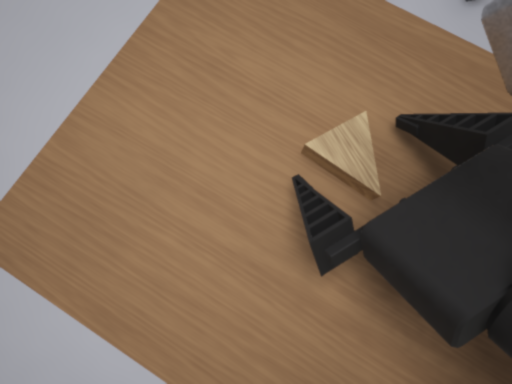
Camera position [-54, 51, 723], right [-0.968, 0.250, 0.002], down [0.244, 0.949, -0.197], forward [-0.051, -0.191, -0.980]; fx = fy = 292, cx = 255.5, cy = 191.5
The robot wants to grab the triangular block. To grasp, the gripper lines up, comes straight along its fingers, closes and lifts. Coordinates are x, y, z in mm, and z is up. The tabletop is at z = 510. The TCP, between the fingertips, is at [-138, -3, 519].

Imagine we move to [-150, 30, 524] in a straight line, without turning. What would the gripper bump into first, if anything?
Nothing
